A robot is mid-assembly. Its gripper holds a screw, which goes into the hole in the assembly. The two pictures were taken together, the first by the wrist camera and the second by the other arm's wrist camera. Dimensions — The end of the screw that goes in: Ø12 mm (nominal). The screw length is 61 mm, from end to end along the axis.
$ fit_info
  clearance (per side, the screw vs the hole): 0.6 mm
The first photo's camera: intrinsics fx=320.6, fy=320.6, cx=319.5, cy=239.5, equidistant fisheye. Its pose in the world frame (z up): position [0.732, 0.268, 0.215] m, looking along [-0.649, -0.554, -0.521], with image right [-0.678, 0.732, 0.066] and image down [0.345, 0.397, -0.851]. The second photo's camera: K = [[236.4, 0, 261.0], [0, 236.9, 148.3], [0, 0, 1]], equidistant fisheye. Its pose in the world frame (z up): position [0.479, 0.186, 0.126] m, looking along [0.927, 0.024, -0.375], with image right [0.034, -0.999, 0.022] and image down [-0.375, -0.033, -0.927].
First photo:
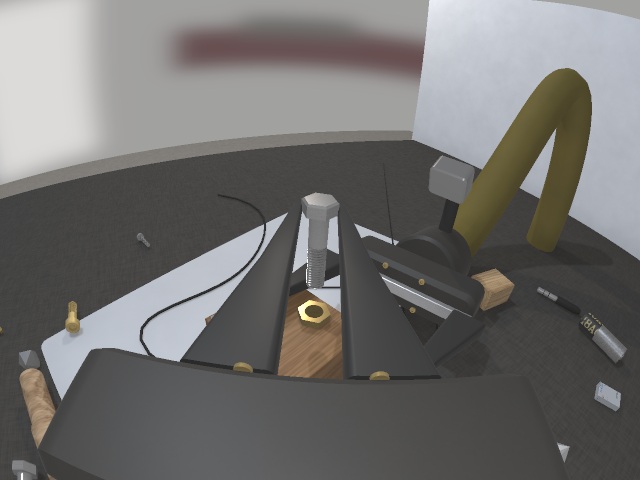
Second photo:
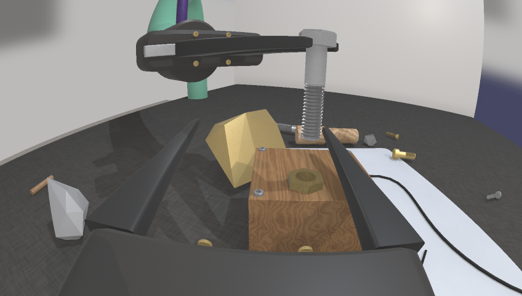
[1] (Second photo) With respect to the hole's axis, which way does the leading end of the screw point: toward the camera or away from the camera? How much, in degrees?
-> Toward, 1°

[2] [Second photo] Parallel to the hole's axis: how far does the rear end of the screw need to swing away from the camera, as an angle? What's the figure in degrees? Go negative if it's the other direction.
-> -1
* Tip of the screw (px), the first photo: (315, 283)
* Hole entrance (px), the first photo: (314, 311)
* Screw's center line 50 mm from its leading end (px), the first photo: (319, 216)
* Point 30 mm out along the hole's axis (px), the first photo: (316, 278)
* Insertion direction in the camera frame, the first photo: [-0.07, 0.85, 0.52]
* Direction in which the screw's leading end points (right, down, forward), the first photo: [-0.06, 0.85, 0.53]
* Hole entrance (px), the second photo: (306, 176)
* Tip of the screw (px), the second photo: (310, 137)
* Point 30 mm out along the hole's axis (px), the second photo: (310, 130)
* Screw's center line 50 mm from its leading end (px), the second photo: (316, 50)
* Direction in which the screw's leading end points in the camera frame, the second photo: [-0.02, 0.93, 0.37]
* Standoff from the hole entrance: 25.4 mm
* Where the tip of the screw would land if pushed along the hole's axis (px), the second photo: (306, 175)
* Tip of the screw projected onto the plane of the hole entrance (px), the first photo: (313, 311)
